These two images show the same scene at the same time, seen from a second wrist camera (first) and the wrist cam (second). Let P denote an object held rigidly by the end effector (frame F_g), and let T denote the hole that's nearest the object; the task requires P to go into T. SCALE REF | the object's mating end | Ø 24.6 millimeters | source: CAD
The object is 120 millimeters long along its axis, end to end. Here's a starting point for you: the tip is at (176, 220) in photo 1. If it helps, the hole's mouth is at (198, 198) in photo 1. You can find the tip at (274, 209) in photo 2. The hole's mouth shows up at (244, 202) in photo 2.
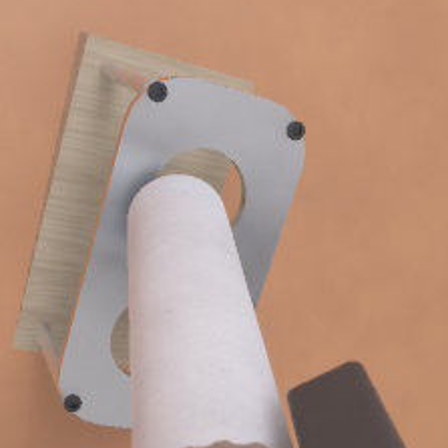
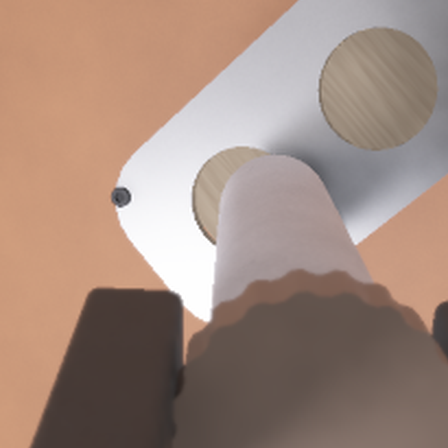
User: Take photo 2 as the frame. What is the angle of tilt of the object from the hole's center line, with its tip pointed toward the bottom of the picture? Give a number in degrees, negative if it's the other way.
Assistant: -1
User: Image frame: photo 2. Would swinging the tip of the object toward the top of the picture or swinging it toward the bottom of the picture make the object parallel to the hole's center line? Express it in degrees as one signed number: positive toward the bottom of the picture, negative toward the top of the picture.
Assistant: 1
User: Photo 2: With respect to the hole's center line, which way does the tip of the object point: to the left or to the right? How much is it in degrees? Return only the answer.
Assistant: Left, 15°
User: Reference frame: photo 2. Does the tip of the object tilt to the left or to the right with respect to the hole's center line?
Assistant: Left
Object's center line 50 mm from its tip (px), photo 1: (191, 316)
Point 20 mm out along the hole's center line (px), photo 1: (225, 218)
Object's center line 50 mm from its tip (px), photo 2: (285, 264)
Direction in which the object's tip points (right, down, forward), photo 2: [-0.01, -0.33, 0.94]
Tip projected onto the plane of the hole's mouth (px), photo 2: (278, 206)
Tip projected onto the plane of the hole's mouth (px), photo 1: (172, 216)
